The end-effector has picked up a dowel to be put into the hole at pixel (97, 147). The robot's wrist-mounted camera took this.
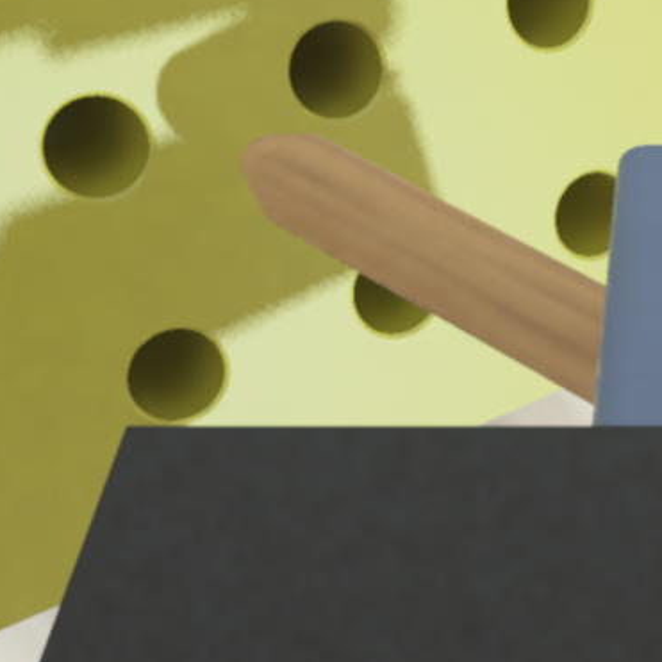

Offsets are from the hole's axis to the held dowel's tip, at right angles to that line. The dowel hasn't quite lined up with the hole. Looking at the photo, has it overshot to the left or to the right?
It has overshot to the right.
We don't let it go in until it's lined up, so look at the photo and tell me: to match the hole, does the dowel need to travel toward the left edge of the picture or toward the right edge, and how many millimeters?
Toward the left edge, 7.0 mm
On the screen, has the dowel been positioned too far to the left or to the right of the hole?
It has been positioned too far to the right.
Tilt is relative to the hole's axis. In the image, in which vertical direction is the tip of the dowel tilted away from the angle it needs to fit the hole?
Up
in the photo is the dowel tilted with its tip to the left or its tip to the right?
left
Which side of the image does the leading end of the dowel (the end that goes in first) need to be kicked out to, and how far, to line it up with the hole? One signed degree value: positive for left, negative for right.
-20°
